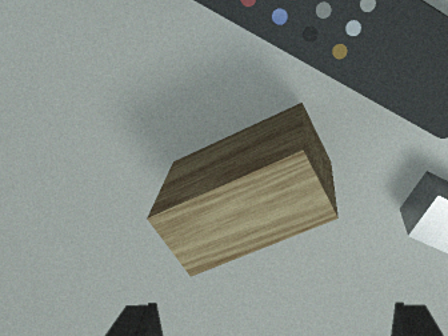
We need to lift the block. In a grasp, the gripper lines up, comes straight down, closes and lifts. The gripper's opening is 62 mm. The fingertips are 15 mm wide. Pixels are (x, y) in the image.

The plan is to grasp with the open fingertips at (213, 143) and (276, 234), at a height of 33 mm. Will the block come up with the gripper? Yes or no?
Yes
